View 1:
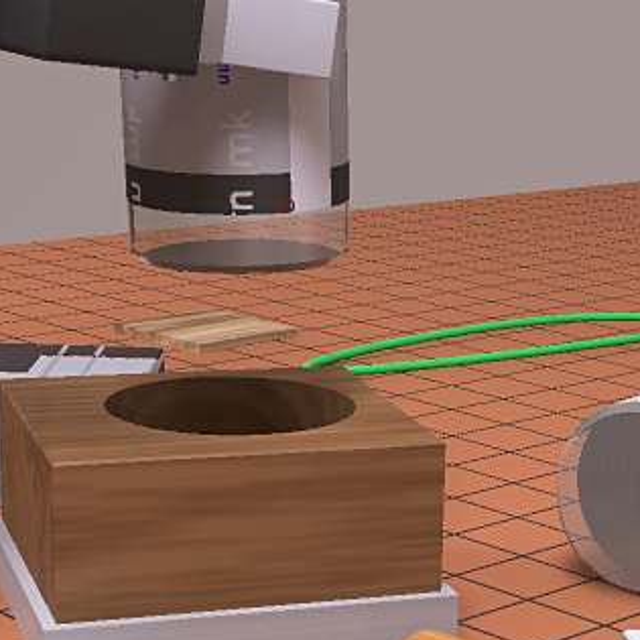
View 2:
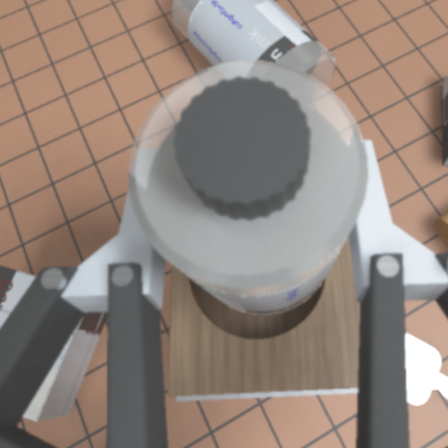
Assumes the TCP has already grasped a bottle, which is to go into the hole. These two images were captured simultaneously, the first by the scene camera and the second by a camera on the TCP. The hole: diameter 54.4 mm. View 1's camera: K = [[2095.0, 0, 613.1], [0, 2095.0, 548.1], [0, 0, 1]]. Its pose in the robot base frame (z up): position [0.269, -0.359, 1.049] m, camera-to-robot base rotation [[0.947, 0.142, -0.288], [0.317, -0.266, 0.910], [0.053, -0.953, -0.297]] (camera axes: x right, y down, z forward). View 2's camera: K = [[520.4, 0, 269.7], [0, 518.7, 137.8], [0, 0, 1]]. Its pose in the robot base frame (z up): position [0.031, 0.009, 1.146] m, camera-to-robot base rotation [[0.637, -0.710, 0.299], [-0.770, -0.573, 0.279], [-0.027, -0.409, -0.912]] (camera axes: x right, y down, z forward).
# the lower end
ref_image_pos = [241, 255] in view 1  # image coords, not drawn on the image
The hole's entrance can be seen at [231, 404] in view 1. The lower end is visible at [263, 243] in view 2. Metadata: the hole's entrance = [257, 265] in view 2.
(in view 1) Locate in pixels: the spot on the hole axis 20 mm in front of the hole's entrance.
[231, 314]
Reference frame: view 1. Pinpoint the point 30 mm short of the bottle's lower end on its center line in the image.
[236, 112]
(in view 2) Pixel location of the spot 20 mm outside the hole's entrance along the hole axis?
[254, 255]
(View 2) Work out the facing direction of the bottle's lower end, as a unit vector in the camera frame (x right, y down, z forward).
[0.03, 0.38, 0.93]
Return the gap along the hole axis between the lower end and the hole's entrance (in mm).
33.4 mm
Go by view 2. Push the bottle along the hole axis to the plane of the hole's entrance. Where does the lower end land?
[267, 262]
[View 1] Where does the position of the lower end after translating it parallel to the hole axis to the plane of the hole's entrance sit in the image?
[241, 408]
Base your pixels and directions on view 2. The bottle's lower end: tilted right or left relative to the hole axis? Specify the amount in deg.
0 deg
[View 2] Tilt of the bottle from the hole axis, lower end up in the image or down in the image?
Up
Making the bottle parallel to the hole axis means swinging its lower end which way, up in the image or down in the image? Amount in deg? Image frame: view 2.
Down, 2 deg
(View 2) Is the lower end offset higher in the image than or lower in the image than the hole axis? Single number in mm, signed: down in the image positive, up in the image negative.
-1.4
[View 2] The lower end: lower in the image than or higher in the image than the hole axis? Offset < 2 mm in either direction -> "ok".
ok
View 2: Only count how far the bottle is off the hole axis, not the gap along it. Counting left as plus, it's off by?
-3.8 mm
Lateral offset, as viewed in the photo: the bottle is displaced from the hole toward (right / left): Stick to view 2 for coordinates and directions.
Right
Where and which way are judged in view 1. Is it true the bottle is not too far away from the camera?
Yes
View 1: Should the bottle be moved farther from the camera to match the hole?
Yes
